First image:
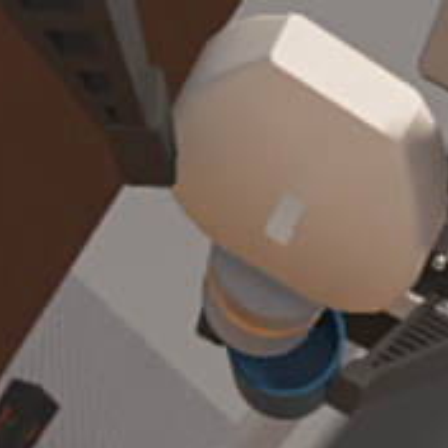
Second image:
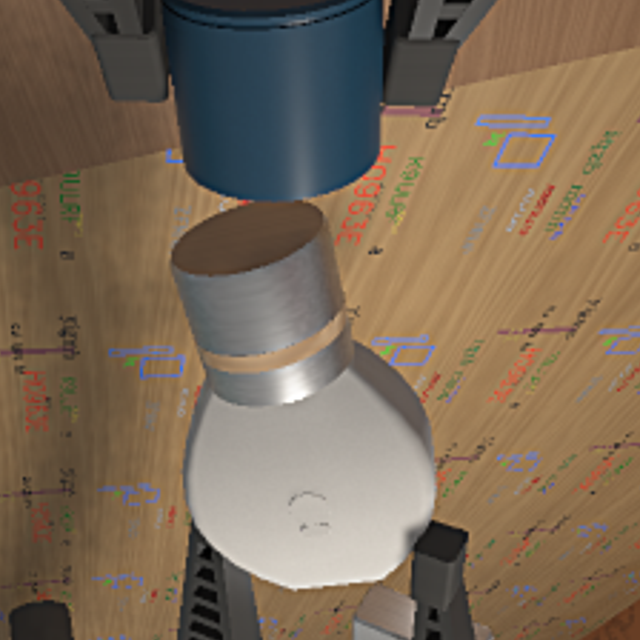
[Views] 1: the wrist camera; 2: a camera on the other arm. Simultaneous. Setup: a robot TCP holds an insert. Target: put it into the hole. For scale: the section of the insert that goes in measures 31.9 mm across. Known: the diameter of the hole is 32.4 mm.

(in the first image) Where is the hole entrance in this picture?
(284,335)

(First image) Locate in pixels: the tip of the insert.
(259,300)

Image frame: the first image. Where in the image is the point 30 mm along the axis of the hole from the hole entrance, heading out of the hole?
(282,294)

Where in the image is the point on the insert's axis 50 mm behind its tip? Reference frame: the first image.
(296,207)

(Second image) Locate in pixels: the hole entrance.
(281,150)

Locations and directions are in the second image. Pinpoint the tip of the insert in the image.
(246,235)

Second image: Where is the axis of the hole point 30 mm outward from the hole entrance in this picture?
(289,296)

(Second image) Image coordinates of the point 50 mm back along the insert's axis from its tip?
(302,442)

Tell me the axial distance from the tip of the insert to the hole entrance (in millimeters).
16.1 mm

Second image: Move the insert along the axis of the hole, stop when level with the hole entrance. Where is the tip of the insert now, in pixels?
(238,153)

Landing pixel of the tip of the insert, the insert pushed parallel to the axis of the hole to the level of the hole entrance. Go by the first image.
(262,322)

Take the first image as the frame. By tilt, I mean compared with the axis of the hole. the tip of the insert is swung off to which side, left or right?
left

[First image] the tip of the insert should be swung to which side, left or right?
right

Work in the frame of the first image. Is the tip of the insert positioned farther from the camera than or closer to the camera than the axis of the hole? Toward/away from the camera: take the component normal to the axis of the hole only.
farther

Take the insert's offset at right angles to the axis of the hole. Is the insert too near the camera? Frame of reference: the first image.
No

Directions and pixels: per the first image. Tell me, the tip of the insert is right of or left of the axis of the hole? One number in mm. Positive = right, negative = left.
-6.3

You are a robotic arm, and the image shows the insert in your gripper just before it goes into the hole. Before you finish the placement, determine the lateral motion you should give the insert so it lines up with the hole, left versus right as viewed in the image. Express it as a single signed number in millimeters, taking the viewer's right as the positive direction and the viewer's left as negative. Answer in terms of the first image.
+6.3 mm

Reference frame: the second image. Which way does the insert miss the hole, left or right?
left

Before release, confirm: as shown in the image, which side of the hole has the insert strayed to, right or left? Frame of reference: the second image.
Left
